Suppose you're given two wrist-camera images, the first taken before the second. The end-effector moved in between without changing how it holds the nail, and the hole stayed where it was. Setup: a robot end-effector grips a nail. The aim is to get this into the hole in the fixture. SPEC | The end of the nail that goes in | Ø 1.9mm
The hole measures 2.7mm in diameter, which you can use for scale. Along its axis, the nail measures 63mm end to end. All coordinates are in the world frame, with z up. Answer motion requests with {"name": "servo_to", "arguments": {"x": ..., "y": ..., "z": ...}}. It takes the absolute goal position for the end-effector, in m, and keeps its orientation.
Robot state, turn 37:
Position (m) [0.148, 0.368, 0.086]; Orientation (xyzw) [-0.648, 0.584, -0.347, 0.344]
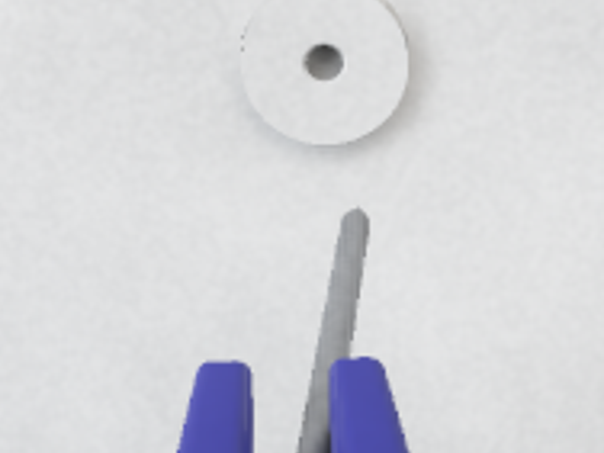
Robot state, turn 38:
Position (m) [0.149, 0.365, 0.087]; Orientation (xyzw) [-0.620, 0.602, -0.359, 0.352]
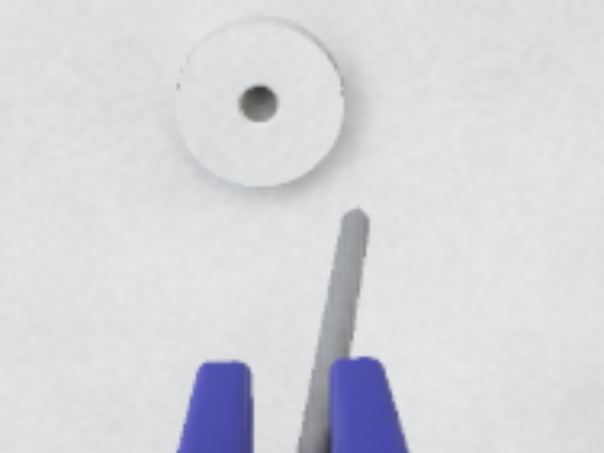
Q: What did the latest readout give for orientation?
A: [-0.620, 0.602, -0.359, 0.352]

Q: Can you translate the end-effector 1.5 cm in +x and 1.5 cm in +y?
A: {"name": "servo_to", "arguments": {"x": 0.164, "y": 0.380, "z": 0.087}}
